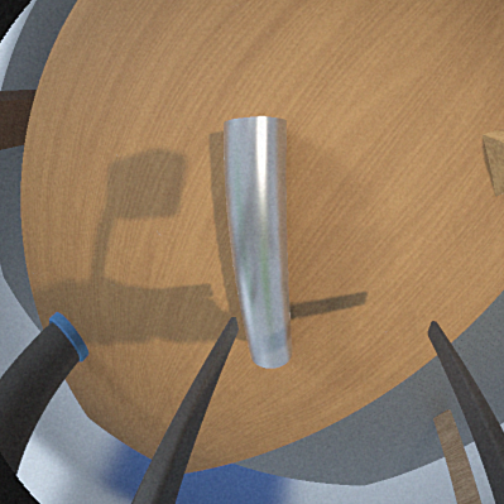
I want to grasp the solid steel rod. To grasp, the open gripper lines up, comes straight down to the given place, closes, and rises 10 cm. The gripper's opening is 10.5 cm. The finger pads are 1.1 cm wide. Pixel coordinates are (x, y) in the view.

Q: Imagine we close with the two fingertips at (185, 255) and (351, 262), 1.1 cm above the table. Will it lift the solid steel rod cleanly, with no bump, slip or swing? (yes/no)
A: yes
